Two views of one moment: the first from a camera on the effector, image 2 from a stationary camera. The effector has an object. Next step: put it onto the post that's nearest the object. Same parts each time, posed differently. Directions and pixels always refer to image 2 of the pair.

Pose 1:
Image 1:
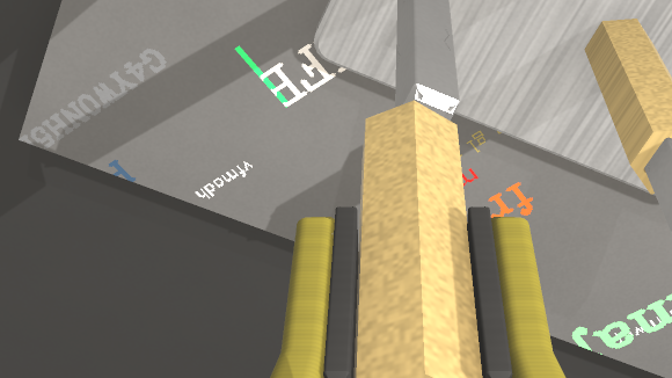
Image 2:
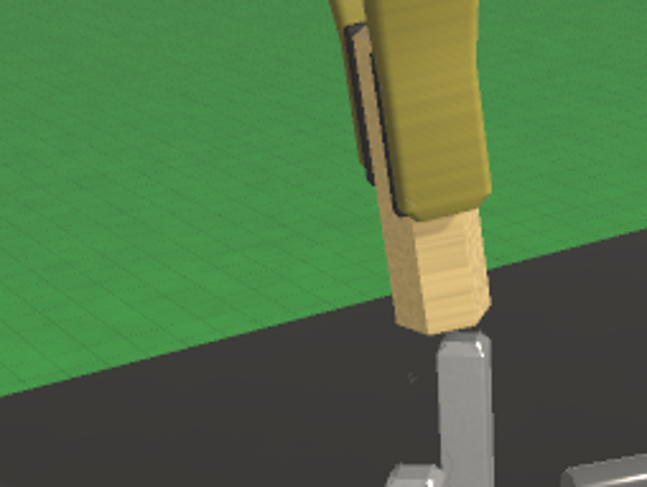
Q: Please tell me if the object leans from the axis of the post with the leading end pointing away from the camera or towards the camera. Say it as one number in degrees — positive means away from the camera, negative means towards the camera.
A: 3

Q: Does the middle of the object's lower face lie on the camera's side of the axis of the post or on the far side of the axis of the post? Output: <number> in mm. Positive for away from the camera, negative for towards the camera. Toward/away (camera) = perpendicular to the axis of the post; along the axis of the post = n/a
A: 1.7

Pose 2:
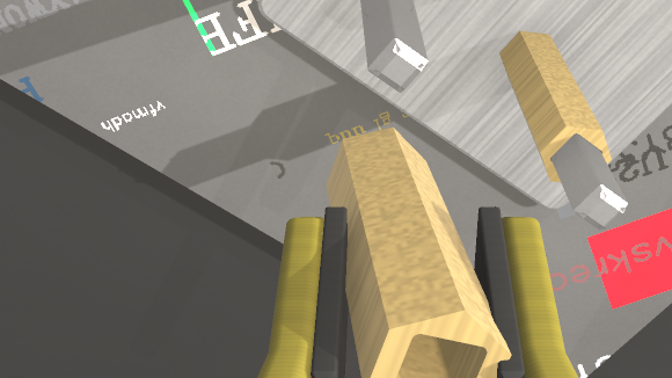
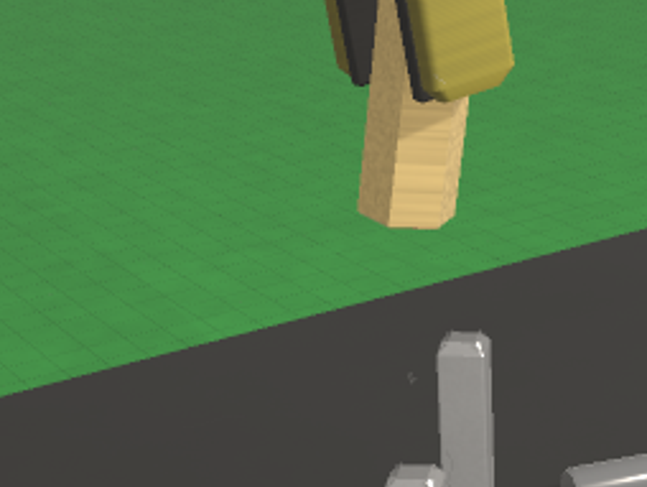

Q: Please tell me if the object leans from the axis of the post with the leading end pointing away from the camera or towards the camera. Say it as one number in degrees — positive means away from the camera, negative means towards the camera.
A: 0

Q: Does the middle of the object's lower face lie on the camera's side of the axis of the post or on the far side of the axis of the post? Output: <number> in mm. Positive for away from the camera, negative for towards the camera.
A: 0.9

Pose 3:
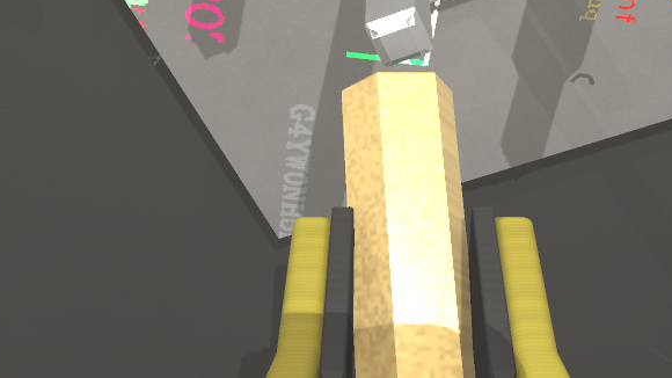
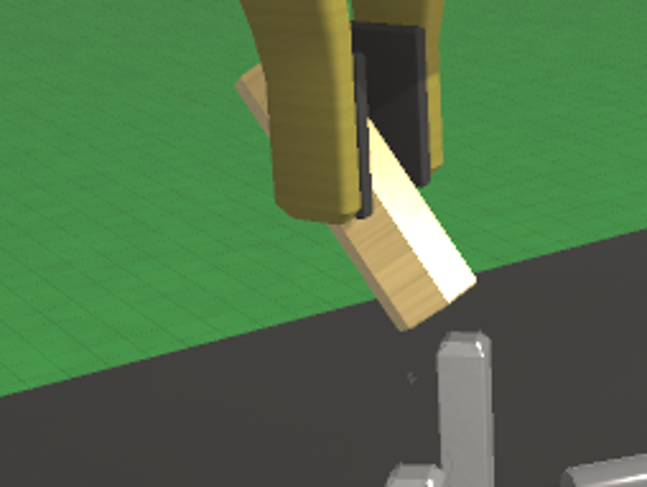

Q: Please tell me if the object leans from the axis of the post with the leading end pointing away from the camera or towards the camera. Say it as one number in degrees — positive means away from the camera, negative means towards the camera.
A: -16

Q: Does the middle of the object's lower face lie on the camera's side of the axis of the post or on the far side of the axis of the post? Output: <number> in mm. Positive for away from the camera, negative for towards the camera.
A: 2.2

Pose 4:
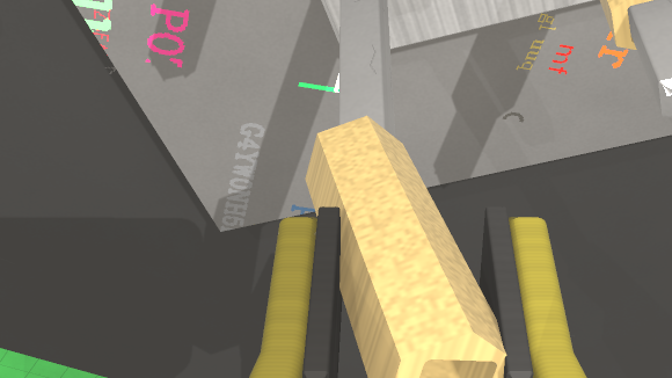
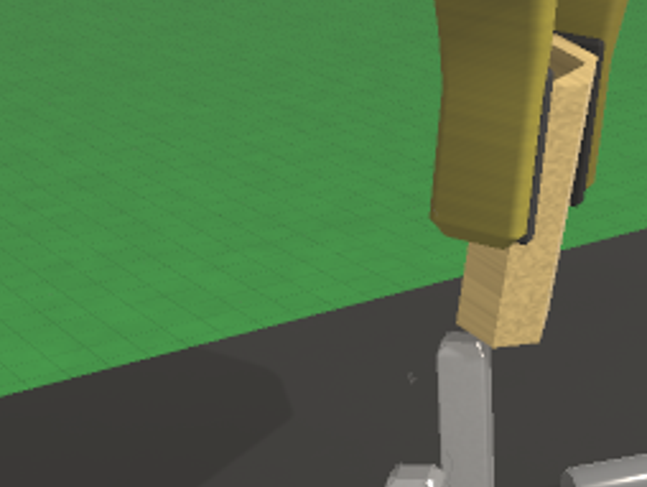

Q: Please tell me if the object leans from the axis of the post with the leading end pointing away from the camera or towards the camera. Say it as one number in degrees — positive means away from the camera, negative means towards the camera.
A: 18

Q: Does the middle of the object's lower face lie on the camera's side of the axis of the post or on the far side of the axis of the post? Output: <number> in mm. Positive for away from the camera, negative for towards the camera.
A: -0.3

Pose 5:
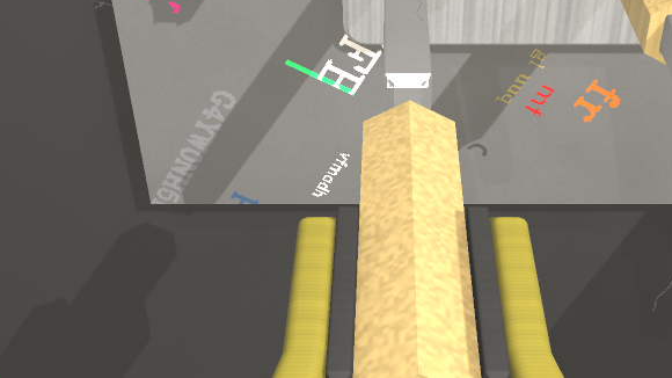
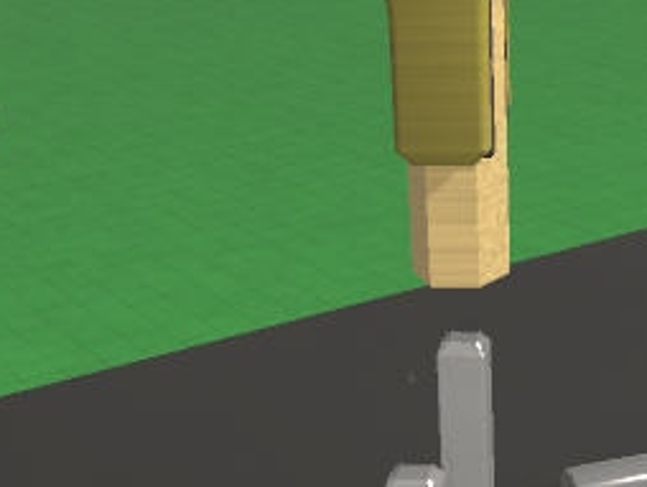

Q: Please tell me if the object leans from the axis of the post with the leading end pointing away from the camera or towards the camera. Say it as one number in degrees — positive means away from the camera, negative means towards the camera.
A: 0

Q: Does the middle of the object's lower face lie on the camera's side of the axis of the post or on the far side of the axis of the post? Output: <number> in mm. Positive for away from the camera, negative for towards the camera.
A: 0.0

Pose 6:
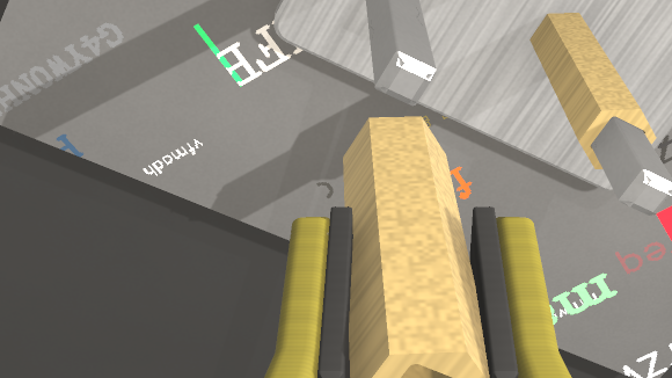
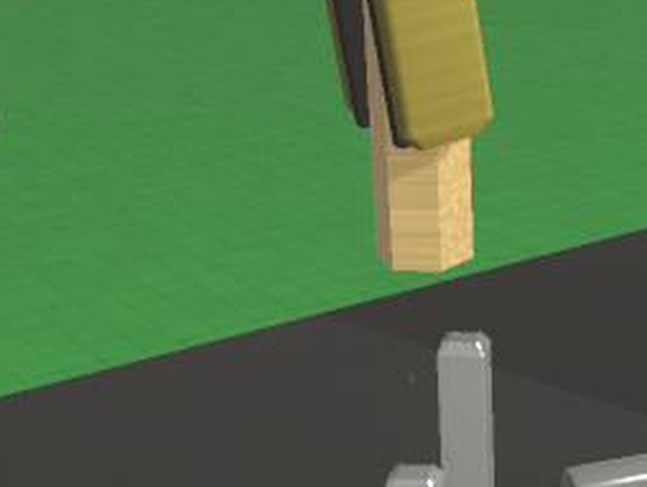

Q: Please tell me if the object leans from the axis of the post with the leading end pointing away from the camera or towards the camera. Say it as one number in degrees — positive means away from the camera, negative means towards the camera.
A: 0

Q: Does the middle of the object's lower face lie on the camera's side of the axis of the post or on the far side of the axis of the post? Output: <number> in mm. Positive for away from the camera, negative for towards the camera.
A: 0.8
